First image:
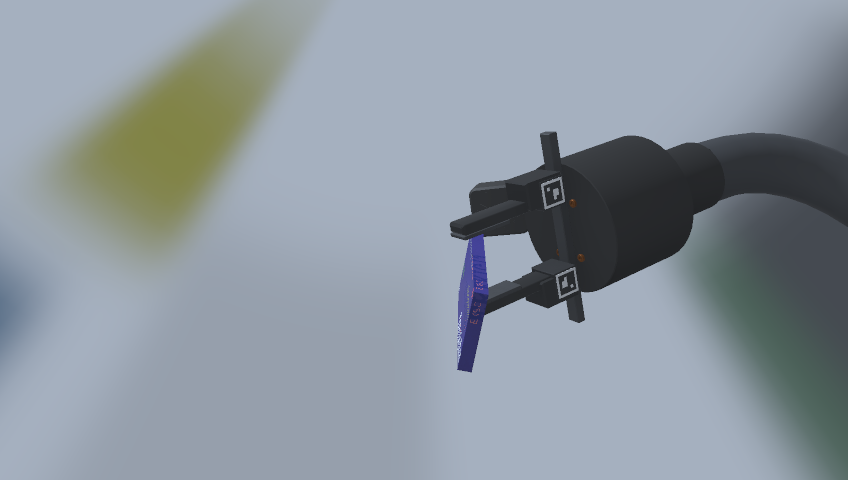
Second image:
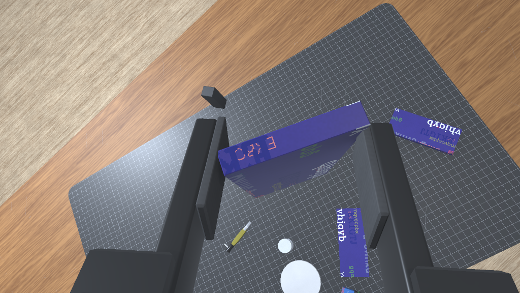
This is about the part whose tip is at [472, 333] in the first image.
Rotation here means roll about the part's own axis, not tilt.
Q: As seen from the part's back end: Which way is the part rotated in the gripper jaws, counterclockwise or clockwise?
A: Counterclockwise
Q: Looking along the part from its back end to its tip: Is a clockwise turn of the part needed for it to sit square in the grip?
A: Yes
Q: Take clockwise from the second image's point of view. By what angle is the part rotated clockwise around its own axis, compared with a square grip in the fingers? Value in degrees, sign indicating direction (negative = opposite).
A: -22
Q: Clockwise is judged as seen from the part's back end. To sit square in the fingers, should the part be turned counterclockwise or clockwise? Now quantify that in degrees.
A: 22 degrees clockwise
